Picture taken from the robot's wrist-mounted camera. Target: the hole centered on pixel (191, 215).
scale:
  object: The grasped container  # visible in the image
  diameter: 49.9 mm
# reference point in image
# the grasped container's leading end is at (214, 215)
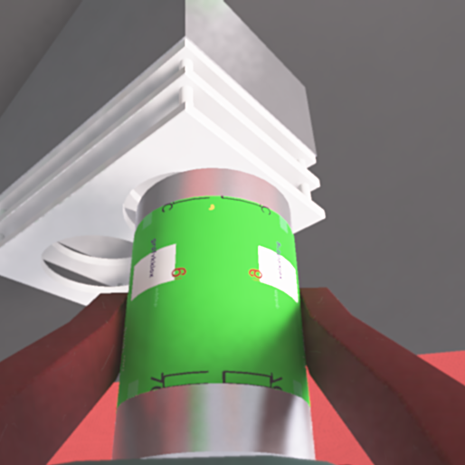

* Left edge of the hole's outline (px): (123, 215)
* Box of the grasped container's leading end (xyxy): [143, 167, 284, 253]
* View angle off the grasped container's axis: 53 degrees
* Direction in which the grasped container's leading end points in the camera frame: [-0.03, -0.85, 0.52]
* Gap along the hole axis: 33.1 mm
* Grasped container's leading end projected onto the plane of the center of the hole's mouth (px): (211, 140)
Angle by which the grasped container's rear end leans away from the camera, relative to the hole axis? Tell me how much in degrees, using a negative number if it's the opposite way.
-1
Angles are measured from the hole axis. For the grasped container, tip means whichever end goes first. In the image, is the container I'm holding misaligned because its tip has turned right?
Yes
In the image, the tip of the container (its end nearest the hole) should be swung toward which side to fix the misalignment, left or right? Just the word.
left
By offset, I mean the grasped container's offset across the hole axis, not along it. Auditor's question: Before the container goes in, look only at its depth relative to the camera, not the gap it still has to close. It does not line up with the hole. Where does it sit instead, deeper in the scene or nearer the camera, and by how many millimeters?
Nearer the camera, 45.1 mm
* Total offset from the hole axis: 45.9 mm
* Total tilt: 2 degrees
